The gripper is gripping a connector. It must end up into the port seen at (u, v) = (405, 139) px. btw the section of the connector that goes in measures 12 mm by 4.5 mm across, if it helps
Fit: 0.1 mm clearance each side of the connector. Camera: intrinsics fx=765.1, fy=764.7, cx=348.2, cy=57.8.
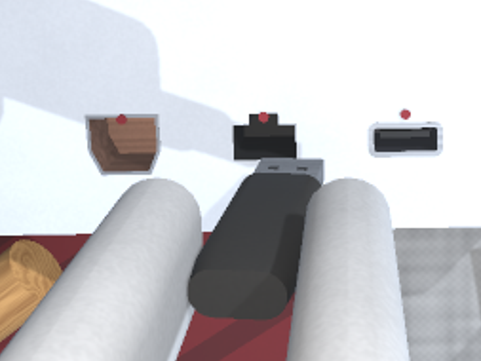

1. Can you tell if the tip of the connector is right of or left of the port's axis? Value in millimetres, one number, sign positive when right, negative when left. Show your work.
Tip at [292, 168], port at [405, 139]
Gap along the axis ≈ 3.6 mm
Pushed straight in, it lands at [294, 162]
Its miss has a component of 111.4 px left
Scale that way ≈ 5.13 px/mm
Offset = 111.4 / 5.13 = 21.7 mm
Answer: -21.7
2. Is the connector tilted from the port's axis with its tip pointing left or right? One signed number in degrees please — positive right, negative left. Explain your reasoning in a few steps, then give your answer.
Tip at [292, 168]
30 mm back along its center line: [262, 238]
If it were straight, that would be at [278, 237]
The difference has a component of 16.9 px left
At about 6.55 px/mm, that's 16.9 / 6.55 = 2.6 mm
Its back end leans asin(2.6 / 30) = 5° that way, so its tip points right
Answer: 5
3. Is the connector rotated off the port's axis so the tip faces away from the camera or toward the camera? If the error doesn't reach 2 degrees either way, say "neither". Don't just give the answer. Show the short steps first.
If it were straight, the connector would be seen about 21° from end-on
It's seen about 22° from end-on
Its back end leans 22 - 21 = 1° away from the camera, so its tip points toward the camera
Answer: neither
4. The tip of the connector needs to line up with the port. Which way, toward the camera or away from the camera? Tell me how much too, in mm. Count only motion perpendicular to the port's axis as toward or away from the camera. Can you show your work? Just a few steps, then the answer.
Tip at [292, 168], port at [405, 139]
Gap along the axis ≈ 3.6 mm
Pushed straight in, it lands at [294, 162]
Its miss has a component of 22.3 px away from the camera
Scale that way ≈ 4.88 px/mm
Offset = 22.3 / 4.88 = 4.6 mm
Answer: 4.6 mm toward
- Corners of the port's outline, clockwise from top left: [373, 128], [437, 127], [437, 150], [374, 152]
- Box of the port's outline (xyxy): [373, 127, 437, 152]
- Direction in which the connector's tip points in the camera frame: [0.09, -0.21, 0.97]
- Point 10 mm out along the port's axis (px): [409, 156]
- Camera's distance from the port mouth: 15.0 cm
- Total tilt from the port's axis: 5 degrees
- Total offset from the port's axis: 22.2 mm
